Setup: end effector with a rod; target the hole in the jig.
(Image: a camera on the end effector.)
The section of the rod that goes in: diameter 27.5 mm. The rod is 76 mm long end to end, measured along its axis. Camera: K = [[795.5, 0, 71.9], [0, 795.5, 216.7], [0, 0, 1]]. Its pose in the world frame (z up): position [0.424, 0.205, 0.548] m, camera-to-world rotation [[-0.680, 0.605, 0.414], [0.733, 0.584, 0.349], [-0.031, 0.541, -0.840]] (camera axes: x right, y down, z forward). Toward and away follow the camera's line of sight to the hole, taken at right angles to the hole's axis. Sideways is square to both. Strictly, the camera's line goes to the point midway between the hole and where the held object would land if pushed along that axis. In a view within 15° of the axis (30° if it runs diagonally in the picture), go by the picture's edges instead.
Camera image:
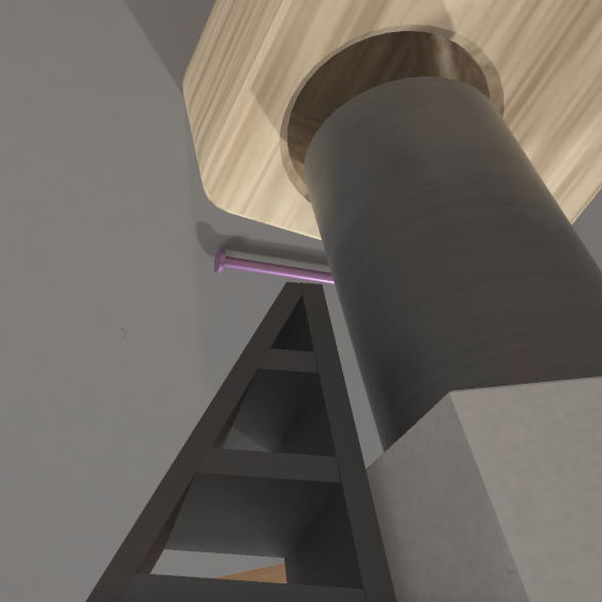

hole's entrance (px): (389, 129)
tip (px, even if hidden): (397, 150)
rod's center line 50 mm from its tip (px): (532, 451)
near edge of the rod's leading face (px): (360, 97)
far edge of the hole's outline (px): (434, 196)
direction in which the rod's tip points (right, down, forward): [0.03, -0.67, 0.75]
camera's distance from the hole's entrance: 13.0 cm
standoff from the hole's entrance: 4.2 mm
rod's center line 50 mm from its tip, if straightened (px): (563, 400)
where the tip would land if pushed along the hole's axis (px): (388, 136)
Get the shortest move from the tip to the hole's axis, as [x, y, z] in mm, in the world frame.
[-0.8, -0.8, 0.0]
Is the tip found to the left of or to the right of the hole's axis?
left
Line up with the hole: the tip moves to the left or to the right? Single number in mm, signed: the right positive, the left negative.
0.7
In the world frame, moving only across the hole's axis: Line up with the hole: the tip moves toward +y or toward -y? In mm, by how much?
-y, 0.8 mm
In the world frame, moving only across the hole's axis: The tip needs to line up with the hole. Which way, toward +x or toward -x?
-x
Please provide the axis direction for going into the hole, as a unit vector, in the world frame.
[0.00, 0.00, -1.00]
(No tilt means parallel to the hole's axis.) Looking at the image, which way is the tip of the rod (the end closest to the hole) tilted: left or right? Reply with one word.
right
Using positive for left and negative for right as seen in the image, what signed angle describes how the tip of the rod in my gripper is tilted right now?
-6°
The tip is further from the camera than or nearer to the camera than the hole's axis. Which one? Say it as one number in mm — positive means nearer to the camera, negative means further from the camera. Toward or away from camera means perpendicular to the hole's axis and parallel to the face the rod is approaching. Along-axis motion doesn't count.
-0.9
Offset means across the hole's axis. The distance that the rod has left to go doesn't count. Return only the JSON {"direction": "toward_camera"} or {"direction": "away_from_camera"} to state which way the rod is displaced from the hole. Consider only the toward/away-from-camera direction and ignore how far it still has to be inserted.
{"direction": "away_from_camera"}
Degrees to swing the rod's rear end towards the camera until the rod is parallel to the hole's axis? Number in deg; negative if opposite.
7
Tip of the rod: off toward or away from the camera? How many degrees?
Toward, 7°
